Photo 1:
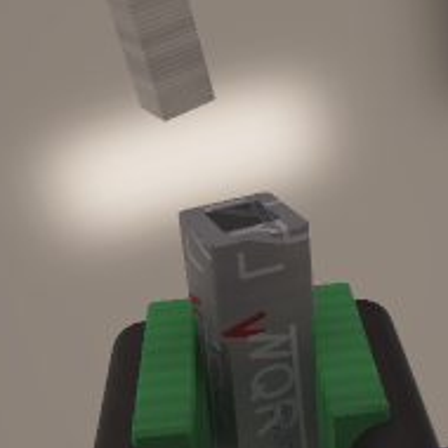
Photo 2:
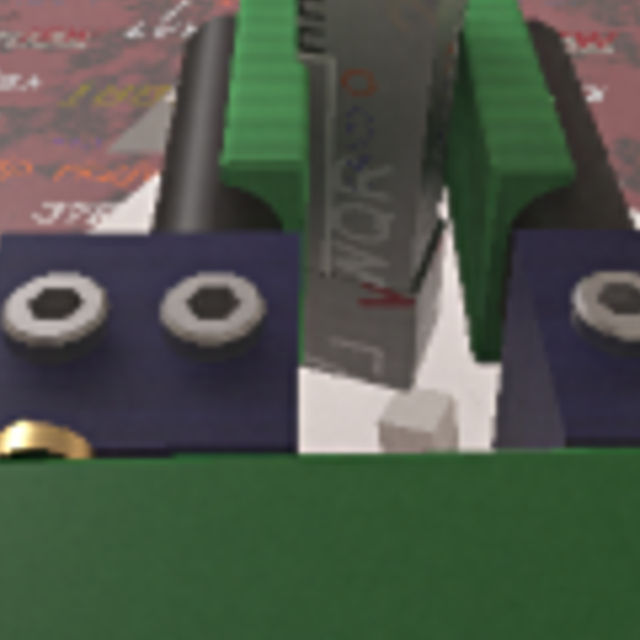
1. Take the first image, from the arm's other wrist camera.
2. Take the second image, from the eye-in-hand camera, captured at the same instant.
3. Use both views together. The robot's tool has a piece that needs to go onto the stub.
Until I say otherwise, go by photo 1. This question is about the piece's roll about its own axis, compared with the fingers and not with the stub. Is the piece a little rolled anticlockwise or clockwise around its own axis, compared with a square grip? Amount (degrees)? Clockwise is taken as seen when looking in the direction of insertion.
19° clockwise
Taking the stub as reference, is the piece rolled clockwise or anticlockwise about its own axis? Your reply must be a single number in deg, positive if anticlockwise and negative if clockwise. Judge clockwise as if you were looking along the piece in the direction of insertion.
+7
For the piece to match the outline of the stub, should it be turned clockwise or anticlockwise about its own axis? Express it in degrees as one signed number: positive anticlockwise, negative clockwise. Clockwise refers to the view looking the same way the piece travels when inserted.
-7
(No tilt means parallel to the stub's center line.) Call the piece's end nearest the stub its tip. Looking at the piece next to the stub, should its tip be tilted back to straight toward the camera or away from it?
Its tip should be tilted back toward the camera.
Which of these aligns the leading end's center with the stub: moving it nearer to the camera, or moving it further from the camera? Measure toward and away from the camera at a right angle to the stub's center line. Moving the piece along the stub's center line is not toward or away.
further
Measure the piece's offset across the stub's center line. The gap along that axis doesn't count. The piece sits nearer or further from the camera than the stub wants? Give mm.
Nearer, 4.9 mm.
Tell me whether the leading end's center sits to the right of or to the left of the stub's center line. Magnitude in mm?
3.0 mm right
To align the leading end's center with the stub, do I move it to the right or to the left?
left
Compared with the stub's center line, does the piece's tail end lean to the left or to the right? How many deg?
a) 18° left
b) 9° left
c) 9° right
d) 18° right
b
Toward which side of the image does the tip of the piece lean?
Right
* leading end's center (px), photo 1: (241, 215)
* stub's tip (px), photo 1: (177, 103)
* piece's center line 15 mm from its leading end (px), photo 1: (255, 346)
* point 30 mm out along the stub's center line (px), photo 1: (248, 341)
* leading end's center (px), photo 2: (368, 339)
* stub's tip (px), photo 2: (416, 407)
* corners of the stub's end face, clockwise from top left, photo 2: (400, 384), (454, 393), (432, 432), (376, 421)
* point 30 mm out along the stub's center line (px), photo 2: (382, 115)
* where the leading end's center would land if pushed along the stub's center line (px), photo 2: (381, 446)
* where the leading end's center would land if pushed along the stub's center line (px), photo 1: (213, 114)
